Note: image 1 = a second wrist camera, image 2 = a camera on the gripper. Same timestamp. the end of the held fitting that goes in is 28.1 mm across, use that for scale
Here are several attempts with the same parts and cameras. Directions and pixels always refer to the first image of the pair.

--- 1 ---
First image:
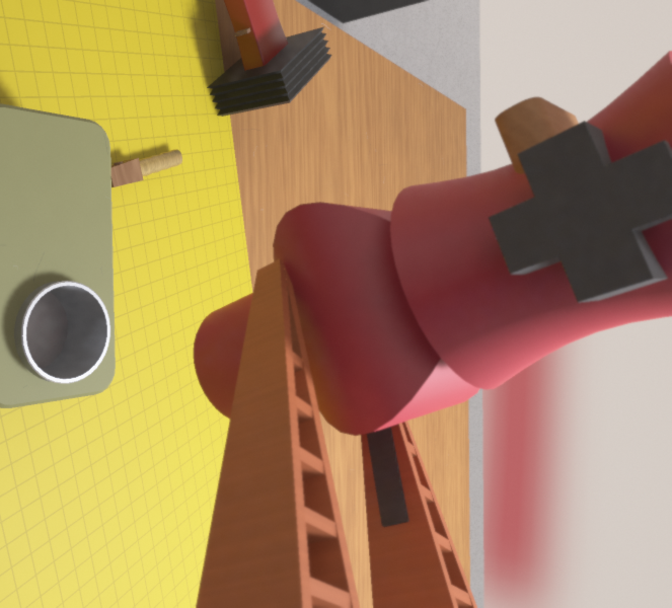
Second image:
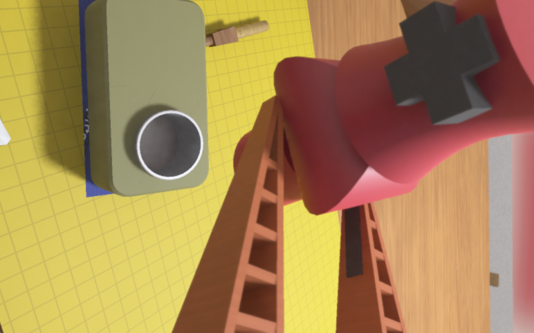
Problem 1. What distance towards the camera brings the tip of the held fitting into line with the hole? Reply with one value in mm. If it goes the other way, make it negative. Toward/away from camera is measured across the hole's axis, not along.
4
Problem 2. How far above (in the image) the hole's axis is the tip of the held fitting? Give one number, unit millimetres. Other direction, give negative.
-4
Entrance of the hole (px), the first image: [68, 332]
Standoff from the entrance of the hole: 68 mm

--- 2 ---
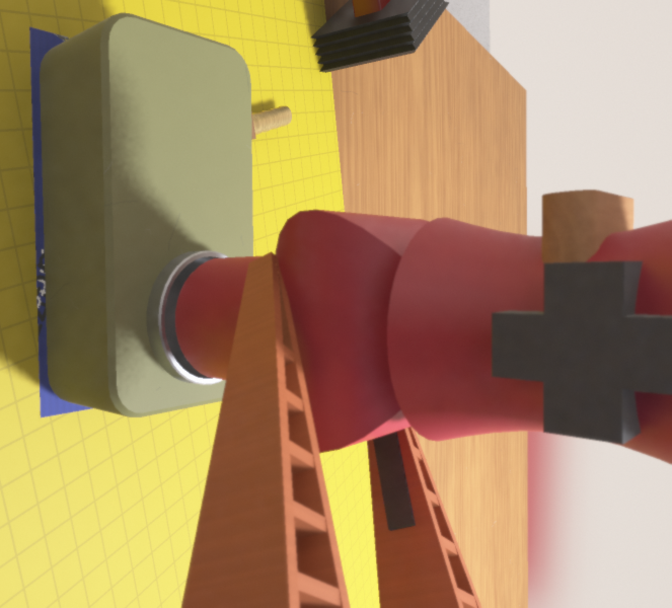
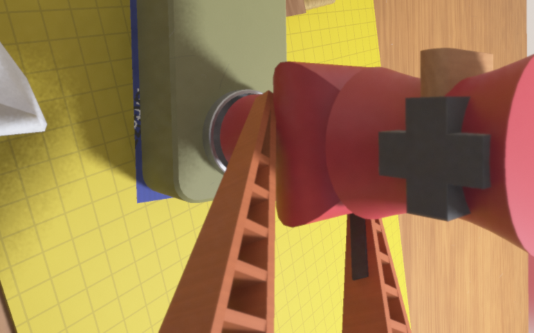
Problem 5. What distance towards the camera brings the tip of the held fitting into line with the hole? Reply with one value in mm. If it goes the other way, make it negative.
0
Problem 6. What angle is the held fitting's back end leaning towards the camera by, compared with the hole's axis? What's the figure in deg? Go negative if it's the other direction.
0
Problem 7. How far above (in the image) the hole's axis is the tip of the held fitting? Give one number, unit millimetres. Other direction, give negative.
0
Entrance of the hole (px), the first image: [211, 317]
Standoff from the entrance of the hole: 2 mm

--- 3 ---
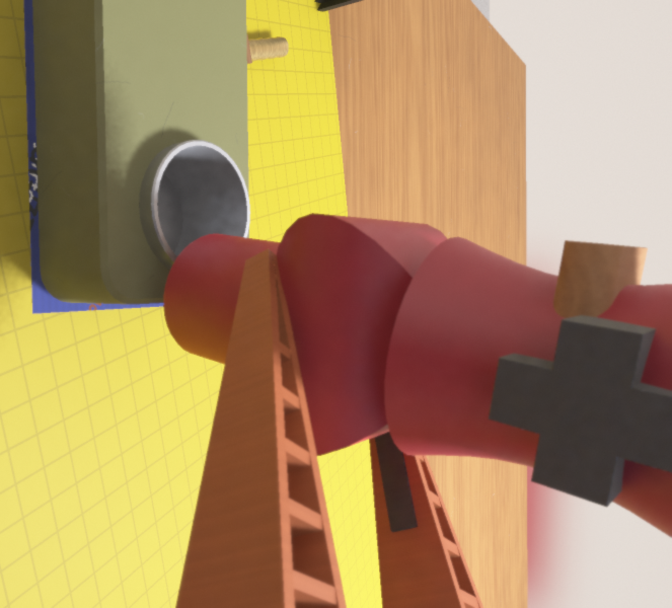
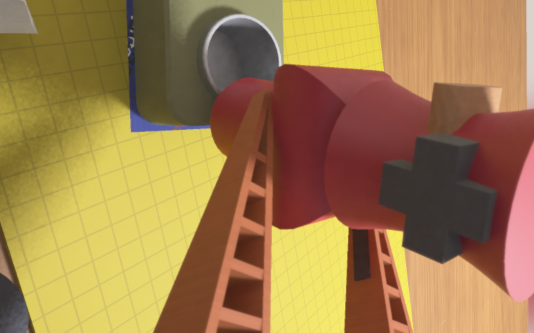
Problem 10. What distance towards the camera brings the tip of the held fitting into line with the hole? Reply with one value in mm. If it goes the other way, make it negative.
-4
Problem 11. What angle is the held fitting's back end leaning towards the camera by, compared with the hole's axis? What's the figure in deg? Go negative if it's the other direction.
-3
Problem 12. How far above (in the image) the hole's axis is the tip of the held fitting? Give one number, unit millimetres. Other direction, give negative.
-20
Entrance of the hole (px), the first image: [205, 208]
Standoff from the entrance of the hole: 2 mm

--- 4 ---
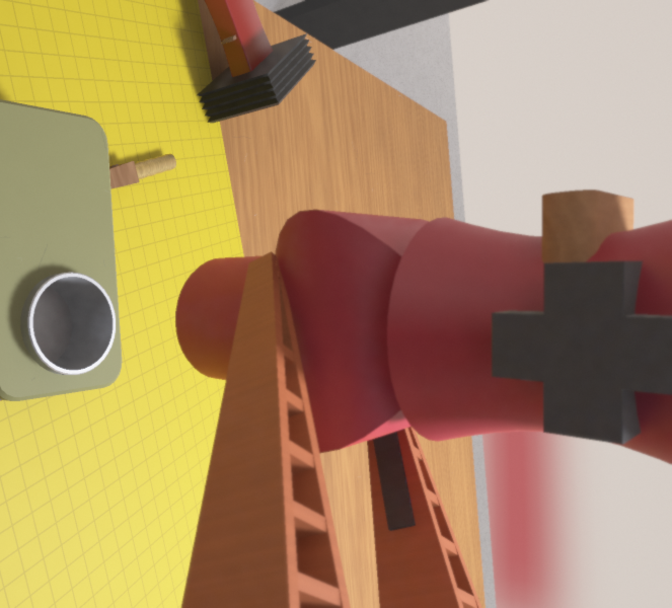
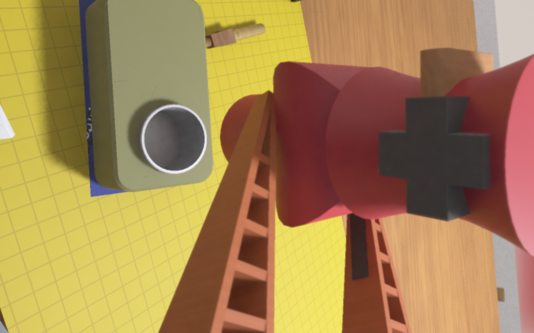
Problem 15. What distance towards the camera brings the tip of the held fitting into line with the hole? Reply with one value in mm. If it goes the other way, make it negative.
-2
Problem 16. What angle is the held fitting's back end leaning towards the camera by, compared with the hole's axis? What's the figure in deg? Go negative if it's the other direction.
1
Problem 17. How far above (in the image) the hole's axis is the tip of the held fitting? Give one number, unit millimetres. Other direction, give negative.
-1
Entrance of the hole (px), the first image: [74, 323]
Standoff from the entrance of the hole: 64 mm
